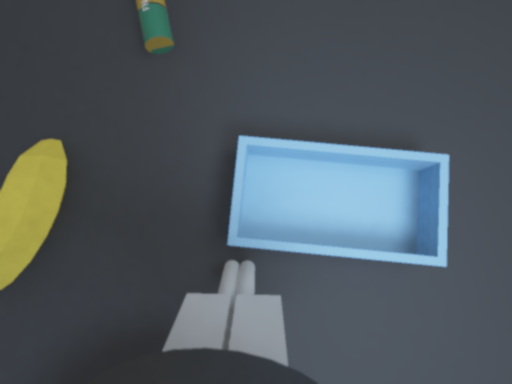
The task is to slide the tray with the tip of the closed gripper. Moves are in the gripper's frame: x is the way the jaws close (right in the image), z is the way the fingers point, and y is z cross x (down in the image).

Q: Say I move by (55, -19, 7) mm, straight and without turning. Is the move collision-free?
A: No.

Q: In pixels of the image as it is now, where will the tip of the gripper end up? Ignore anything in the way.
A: (345, 238)

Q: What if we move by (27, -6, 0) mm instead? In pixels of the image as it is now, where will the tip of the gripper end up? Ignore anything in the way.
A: (292, 265)

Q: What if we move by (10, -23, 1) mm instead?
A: (260, 233)

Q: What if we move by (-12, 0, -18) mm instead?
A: (210, 294)
